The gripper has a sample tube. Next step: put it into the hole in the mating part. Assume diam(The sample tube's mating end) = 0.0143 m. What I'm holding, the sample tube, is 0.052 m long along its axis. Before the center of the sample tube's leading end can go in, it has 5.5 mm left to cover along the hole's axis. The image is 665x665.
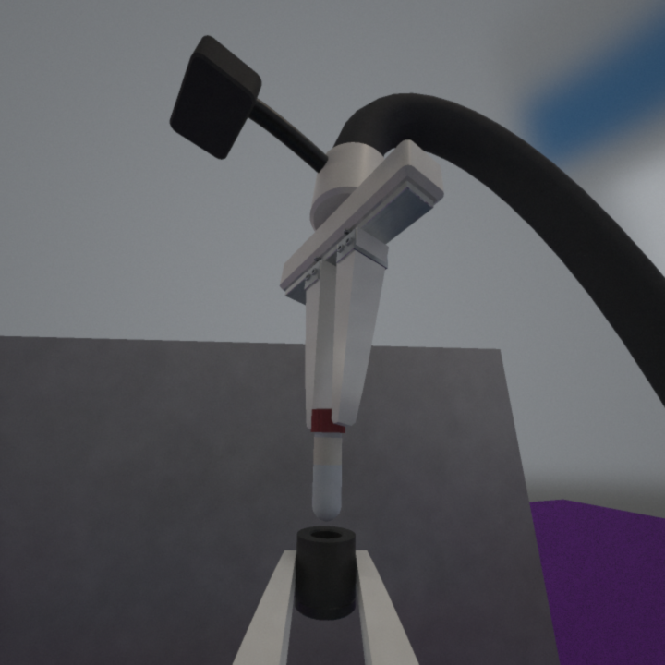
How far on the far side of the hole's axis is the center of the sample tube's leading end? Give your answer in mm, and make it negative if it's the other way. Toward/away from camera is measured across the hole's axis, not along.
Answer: 0.2

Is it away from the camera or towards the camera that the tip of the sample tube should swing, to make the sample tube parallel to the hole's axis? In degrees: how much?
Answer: 0.0°

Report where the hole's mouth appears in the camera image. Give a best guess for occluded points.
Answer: (326, 533)

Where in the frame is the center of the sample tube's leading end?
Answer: (326, 520)

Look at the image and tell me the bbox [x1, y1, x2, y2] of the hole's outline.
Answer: [310, 529, 342, 538]

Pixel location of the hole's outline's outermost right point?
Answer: (342, 534)

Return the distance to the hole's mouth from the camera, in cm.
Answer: 18.8 cm

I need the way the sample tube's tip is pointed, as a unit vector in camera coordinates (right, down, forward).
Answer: [-0.02, 0.96, -0.29]

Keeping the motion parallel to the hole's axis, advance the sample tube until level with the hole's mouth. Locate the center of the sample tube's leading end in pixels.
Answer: (326, 533)

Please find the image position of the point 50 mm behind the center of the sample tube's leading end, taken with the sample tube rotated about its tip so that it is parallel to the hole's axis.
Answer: (328, 414)

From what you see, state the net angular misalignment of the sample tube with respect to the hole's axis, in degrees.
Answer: 0.1°
